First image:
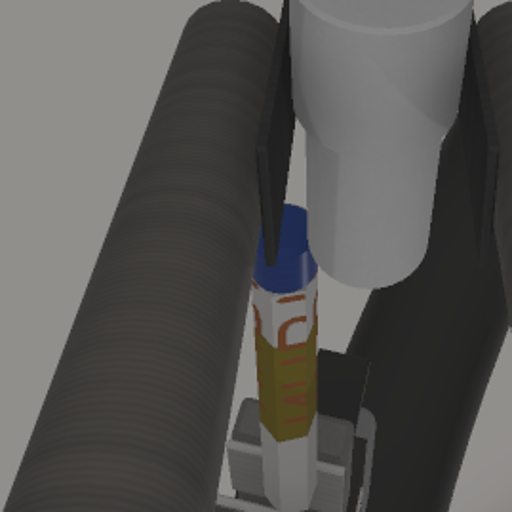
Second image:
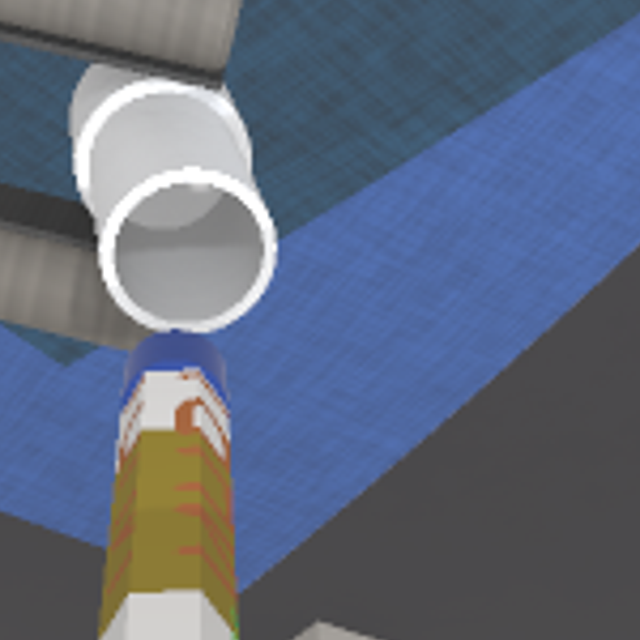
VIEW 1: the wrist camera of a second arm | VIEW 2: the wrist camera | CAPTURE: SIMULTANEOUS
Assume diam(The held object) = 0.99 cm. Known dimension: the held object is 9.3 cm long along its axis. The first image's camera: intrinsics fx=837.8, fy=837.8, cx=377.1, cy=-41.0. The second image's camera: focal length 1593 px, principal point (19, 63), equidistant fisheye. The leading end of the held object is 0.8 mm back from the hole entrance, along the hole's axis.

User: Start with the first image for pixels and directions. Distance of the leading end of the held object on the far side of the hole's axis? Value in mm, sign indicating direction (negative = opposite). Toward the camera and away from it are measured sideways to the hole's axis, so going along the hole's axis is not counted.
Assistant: 2.0

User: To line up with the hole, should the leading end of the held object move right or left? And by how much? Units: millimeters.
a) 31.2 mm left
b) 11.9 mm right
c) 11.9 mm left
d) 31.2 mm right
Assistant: b

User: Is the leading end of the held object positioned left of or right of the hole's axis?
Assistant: left

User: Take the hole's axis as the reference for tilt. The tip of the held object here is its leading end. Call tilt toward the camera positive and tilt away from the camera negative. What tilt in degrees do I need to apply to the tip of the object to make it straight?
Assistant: +6°

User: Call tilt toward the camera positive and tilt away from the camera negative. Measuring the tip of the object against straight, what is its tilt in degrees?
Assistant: -6°

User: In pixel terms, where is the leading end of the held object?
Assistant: (283, 225)

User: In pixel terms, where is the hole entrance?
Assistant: (368, 233)

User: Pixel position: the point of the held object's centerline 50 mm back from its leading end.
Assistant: (289, 423)

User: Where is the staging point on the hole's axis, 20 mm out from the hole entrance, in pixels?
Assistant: (363, 309)

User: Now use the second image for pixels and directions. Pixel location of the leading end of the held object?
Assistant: (175, 372)

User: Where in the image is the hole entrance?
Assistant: (188, 253)

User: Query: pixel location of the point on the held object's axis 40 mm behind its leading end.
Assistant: (169, 587)

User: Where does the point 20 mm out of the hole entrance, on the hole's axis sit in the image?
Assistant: (212, 338)

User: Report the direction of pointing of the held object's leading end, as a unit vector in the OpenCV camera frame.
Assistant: [0.10, -0.22, 0.97]

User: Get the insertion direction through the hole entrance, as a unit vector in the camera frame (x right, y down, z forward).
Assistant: [0.00, -0.24, 0.97]

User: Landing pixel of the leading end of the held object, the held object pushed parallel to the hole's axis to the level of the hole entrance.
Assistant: (174, 368)

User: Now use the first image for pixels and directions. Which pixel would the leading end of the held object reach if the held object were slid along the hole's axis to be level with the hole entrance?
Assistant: (282, 222)

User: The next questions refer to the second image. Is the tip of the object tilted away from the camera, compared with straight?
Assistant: Yes
